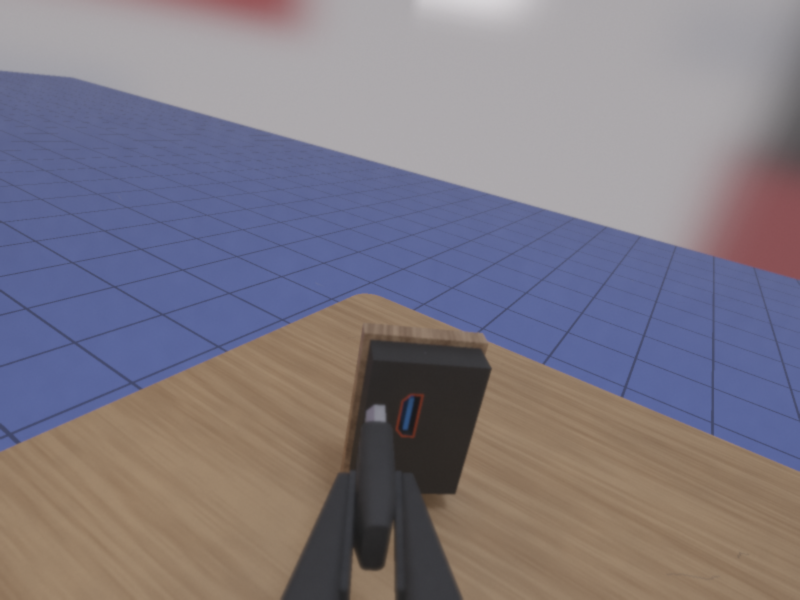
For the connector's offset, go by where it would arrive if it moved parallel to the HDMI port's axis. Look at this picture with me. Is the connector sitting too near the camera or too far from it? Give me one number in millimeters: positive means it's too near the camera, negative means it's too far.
+7 mm

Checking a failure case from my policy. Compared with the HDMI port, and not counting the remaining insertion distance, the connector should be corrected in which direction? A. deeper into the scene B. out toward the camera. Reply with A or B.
A

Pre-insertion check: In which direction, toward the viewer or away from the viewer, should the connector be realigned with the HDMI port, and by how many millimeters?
Away from the viewer, 7 mm

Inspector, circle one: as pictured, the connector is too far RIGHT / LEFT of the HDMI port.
Left

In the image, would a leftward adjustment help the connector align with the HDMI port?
No

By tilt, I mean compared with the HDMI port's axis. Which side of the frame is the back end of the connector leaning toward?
Left

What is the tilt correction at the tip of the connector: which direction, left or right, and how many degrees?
Left, 4°

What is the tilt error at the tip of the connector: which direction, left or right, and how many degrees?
Right, 4°
